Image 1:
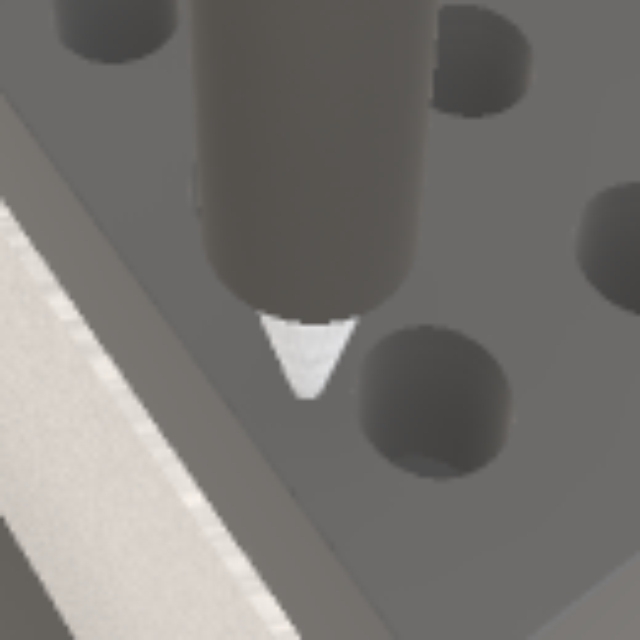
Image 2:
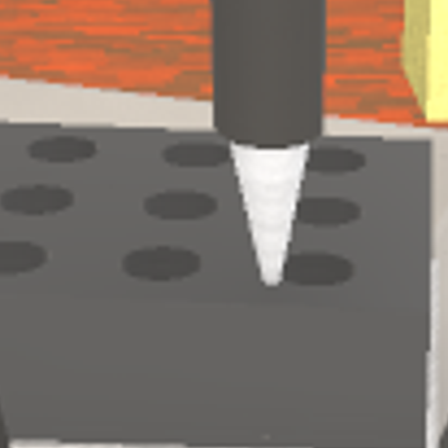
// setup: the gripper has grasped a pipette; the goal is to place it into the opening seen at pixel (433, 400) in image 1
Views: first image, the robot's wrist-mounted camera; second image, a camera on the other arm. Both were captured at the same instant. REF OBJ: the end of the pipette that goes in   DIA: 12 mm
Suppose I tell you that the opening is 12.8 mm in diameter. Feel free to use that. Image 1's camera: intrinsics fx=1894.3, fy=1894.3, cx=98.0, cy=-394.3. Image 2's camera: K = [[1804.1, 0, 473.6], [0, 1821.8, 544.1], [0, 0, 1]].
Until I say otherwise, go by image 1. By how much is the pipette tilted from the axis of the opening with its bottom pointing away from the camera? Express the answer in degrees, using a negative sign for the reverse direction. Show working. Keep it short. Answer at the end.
If it were straight, the pipette would be seen about 27° from end-on
It's seen about 27° from end-on
Its tail end leans 27 - 27 = 0°
Answer: 0
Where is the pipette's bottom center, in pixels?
(306, 385)
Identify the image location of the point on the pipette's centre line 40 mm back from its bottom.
(311, 91)
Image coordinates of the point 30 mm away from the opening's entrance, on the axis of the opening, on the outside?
(454, 191)
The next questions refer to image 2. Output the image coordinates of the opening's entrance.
(315, 269)
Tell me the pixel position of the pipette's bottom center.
(271, 280)
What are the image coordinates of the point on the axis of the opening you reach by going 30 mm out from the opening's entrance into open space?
(315, 78)
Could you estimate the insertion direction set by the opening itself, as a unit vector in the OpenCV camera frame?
[-0.05, 0.85, 0.53]
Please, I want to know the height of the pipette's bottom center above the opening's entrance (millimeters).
1.4 mm
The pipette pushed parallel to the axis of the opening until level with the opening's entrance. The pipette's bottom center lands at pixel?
(271, 289)
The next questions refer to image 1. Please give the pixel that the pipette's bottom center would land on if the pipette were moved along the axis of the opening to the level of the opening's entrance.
(306, 394)
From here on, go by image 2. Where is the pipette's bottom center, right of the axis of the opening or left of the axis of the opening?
Left
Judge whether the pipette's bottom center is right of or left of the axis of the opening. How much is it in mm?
Left, 6.7 mm
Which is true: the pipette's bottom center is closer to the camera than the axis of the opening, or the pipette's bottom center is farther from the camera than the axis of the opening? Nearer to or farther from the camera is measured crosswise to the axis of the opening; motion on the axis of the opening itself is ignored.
Closer
